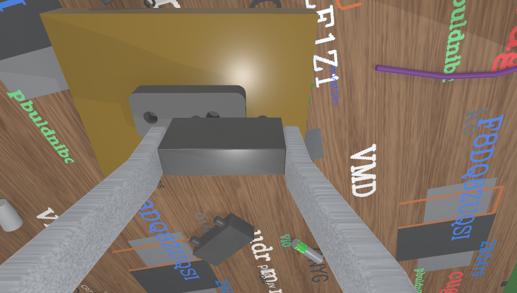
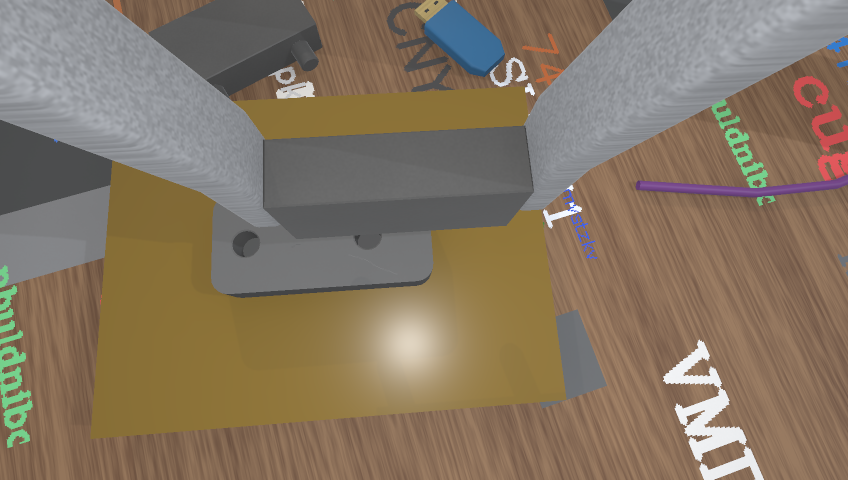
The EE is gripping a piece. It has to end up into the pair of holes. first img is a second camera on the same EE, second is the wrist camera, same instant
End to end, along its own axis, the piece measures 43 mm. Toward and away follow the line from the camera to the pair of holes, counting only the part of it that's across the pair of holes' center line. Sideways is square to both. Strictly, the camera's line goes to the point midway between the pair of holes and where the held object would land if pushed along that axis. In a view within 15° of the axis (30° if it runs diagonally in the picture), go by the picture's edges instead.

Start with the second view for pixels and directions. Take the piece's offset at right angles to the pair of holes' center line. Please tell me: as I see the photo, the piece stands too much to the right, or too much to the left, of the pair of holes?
Too much to the right
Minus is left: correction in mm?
-31.8 mm
